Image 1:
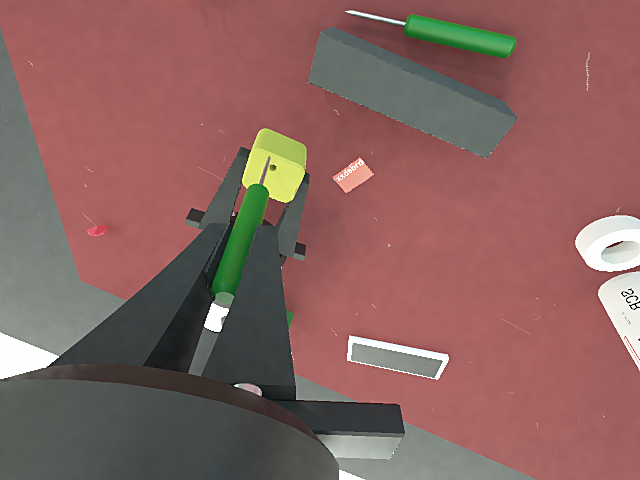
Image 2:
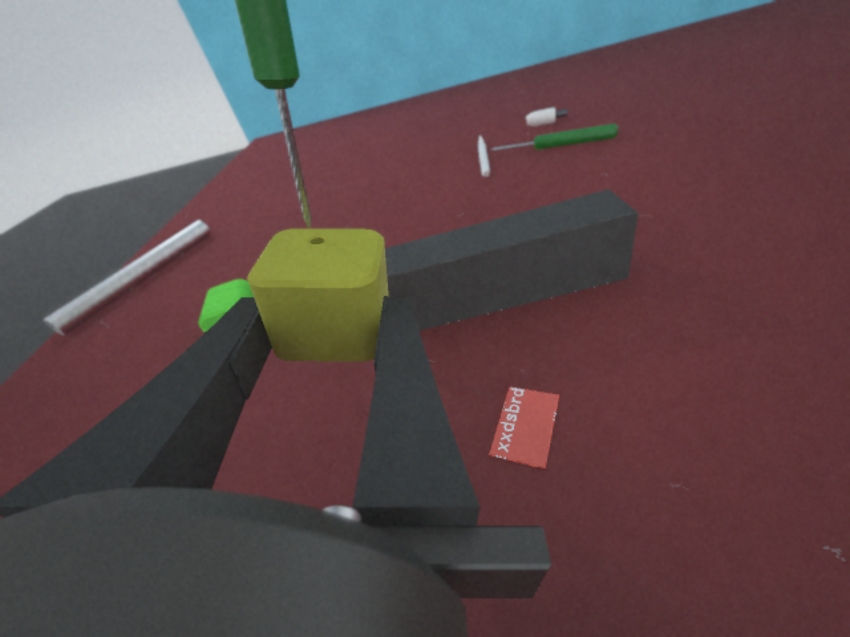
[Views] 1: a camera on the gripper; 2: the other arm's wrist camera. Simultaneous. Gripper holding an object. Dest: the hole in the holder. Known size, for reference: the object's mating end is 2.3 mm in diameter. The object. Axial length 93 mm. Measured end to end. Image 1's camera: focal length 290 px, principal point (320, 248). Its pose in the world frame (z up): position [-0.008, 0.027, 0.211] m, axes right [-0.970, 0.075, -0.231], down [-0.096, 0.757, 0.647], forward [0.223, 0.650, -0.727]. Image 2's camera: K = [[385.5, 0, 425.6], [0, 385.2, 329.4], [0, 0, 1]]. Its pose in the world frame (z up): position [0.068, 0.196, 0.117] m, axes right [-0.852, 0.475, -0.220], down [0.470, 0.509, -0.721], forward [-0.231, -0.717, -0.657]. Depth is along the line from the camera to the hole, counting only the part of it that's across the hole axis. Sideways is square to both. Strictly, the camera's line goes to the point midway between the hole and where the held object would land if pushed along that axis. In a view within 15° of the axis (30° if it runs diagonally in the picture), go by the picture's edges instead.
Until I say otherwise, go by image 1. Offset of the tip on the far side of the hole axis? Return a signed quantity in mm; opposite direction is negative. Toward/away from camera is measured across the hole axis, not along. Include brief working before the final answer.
Image 1: tip at (269, 156), hole at (272, 167)
Image 2: tip at (309, 228), hole at (317, 239)
Let g be the gap along the axis, d the offset away from image 1's camera, and s the offset to the right in image 1
s ≈ -3.1 mm
In image 1 it looks -5.5 mm out along the axis: 0.53 g + 0.85 d + 0.01 s = -5.5
In image 2 it looks 3.3 mm out along the axis: 0.89 g - 0.44 d - 0.11 s = 3.3
Solving: g = 0.1 mm, d = -6.5 mm
So: -6.5
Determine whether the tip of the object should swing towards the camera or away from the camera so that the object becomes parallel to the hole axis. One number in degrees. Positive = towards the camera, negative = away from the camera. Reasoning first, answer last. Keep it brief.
If it were straight, the object would be seen about 30° from end-on
It's seen about 28° from end-on
Its tail end leans 30 - 28 = 2° towards the camera, so its tip points away from the camera
So: +2
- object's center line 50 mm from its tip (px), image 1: (252, 212)
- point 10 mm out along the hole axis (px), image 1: (269, 177)
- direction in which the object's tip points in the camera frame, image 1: [0.02, -0.69, 0.72]
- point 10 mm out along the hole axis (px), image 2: (309, 204)
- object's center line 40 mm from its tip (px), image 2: (272, 54)
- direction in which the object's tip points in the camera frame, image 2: [0.01, 0.78, 0.63]
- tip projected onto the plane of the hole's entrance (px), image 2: (309, 229)
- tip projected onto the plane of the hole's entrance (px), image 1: (269, 155)
